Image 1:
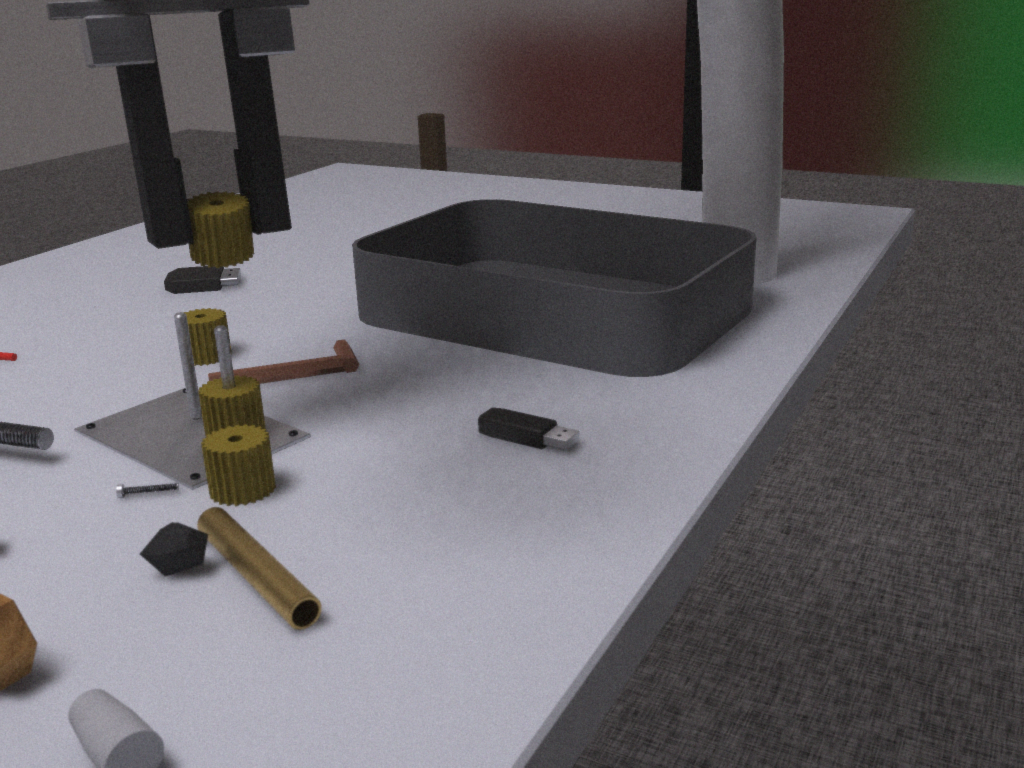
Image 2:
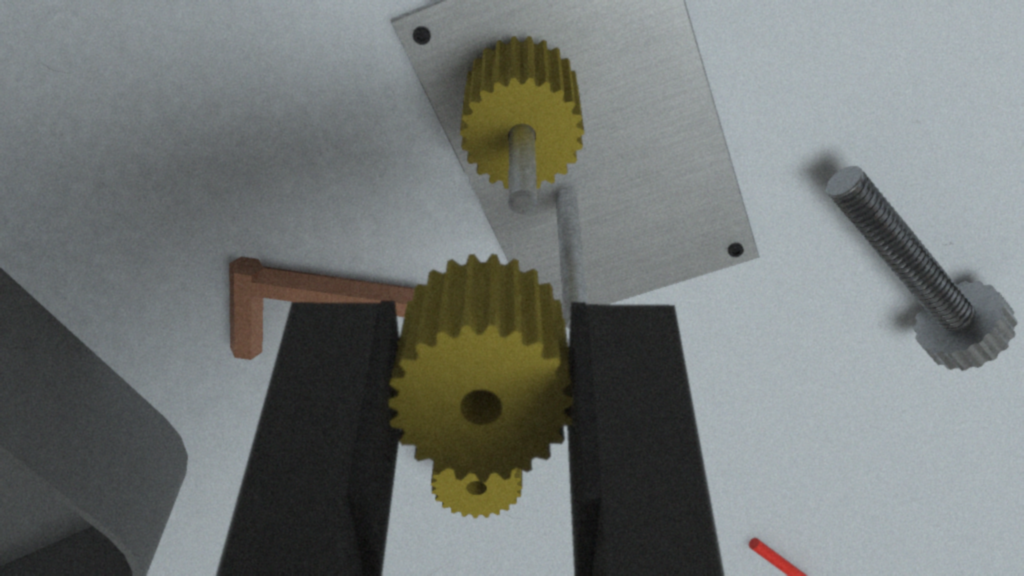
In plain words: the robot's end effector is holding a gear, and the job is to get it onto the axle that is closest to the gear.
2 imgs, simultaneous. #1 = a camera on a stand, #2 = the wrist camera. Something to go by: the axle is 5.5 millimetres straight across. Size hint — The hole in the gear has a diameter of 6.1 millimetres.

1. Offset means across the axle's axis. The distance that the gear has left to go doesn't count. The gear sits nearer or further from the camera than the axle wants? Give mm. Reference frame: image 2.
Further, 5.6 mm.
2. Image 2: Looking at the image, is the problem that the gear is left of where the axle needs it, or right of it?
It's left of it.
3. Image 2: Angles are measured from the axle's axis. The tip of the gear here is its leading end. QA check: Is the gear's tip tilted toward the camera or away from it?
The tip is tilted 9.7° away from the camera.
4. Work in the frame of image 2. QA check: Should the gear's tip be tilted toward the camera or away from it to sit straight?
The tip should be tilted 9.7° toward the camera.
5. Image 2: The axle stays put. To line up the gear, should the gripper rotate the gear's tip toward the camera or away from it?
Rotate the tip 9.7° toward the camera.
